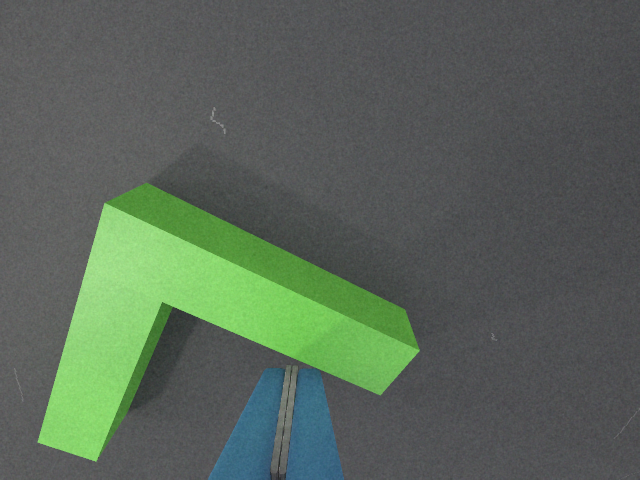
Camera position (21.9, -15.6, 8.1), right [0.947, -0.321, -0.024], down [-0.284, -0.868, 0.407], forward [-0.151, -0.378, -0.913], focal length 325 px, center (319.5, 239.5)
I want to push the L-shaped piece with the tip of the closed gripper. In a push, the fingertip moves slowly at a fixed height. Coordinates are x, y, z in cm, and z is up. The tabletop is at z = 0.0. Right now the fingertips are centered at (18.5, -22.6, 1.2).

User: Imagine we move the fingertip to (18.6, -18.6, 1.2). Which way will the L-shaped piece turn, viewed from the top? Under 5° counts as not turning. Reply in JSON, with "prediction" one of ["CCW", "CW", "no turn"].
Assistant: {"prediction": "CCW"}

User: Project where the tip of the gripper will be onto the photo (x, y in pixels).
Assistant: (238, 270)

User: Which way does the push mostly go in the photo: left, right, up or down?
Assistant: up

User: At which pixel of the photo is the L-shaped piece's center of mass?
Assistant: (189, 324)

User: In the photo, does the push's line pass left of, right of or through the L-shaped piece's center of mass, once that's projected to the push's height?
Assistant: Right of it
